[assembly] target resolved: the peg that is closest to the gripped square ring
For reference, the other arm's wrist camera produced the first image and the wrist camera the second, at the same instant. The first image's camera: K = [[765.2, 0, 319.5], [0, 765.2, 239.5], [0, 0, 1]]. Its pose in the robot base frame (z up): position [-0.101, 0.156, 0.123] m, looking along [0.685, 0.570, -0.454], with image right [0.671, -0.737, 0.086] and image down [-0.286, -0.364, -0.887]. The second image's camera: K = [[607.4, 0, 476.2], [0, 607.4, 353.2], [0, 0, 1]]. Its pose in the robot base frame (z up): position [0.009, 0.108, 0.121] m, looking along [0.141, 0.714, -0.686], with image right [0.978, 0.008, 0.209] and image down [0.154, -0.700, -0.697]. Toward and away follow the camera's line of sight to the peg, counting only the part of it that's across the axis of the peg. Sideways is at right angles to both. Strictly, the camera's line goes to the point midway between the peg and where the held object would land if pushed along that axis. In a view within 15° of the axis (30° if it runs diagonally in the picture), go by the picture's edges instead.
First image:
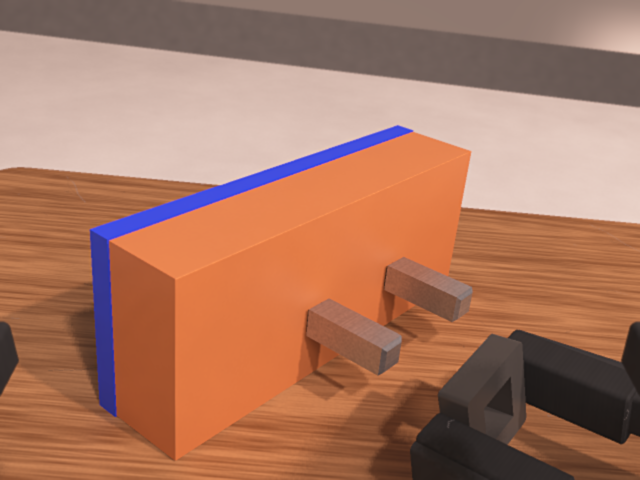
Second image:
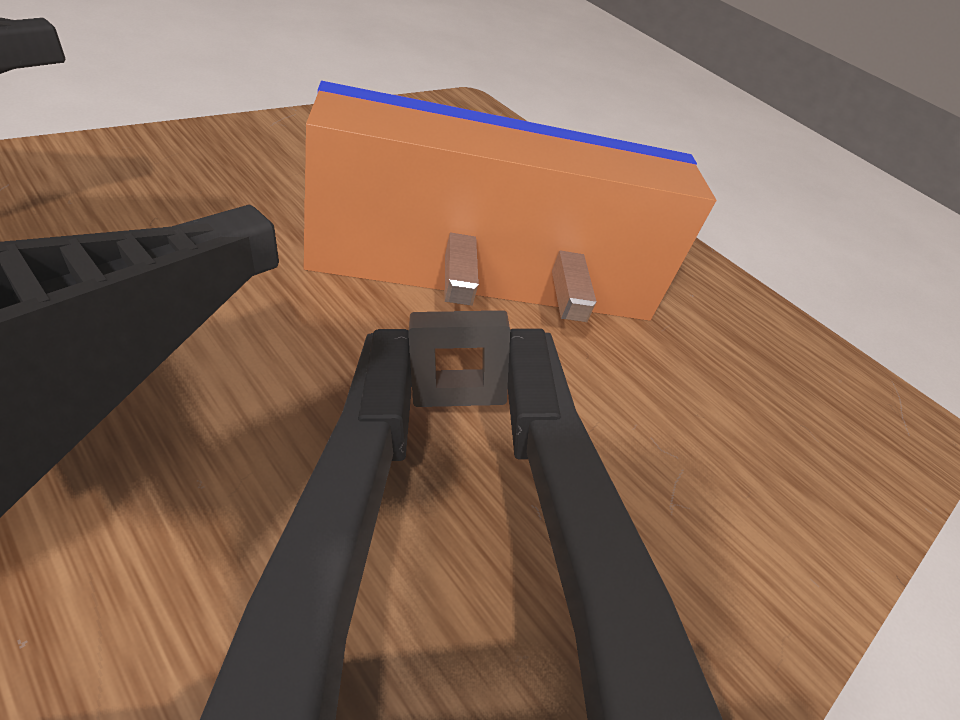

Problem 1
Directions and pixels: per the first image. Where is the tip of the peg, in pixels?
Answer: (392, 357)
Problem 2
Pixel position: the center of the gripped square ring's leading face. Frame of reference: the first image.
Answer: (469, 401)
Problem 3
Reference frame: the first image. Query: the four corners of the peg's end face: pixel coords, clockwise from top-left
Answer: (387, 351), (401, 341), (398, 362), (384, 372)
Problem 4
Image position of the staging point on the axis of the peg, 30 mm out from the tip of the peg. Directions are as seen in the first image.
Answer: (507, 418)
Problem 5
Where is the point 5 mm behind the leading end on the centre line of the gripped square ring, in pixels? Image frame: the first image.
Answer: (490, 409)
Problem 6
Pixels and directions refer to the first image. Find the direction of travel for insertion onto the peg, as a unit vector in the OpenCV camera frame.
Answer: [-0.76, -0.35, 0.54]
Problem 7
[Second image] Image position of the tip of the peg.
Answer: (461, 295)
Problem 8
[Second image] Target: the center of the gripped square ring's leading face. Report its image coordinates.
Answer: (459, 350)
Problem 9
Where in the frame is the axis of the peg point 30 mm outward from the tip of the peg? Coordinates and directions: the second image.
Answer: (462, 377)
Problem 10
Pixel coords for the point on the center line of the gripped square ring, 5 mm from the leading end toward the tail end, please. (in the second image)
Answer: (459, 362)
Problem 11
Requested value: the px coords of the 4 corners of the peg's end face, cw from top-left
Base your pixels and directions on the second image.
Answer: (452, 285), (474, 288), (469, 305), (448, 302)
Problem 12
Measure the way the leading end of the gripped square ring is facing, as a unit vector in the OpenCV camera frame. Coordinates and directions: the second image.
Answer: [-0.05, -0.57, 0.82]
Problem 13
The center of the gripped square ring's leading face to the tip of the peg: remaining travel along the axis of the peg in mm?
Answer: 21.3 mm
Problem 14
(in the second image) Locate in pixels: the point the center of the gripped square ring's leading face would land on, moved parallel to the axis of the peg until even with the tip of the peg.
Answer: (458, 295)
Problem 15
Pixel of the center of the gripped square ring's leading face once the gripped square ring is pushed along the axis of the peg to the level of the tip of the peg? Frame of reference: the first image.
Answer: (390, 359)
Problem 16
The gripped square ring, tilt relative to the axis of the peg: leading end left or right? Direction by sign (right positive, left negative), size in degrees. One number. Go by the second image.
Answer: -1
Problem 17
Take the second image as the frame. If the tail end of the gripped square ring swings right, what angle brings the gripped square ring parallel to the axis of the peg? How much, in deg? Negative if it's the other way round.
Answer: -1
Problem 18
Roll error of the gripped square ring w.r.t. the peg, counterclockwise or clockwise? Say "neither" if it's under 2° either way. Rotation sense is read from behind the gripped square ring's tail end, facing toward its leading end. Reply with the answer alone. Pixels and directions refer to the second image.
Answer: Counterclockwise
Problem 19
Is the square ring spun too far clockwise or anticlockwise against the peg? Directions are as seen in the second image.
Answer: anticlockwise
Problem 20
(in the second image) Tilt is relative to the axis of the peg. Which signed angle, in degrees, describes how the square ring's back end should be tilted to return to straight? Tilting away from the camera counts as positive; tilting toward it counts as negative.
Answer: +10°
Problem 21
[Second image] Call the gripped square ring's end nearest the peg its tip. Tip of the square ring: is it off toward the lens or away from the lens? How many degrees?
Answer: Away from the lens, 10°
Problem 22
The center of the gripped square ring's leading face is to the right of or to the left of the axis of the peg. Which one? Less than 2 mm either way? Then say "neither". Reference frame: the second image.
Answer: neither
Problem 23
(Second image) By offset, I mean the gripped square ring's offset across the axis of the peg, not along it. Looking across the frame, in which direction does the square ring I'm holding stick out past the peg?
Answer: To the left.
